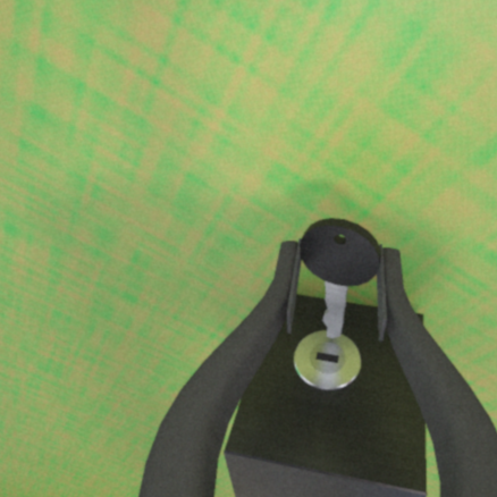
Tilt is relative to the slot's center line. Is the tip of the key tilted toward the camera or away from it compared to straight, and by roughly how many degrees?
Away from the camera, 2°

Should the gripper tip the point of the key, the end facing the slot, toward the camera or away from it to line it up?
Toward the camera

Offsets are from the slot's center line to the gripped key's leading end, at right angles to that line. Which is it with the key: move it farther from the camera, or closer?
Move it closer to the camera, 9.0 mm.

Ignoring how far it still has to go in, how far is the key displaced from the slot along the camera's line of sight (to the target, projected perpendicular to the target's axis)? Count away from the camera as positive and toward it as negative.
+9.0 mm

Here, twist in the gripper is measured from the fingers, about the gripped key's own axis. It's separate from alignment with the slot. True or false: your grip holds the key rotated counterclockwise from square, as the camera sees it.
False

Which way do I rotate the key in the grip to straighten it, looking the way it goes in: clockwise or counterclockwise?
counterclockwise

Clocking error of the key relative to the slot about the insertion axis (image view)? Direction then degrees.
CW 7 deg

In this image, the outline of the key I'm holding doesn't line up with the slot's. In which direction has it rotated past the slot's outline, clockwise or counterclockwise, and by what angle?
Clockwise, 7°.
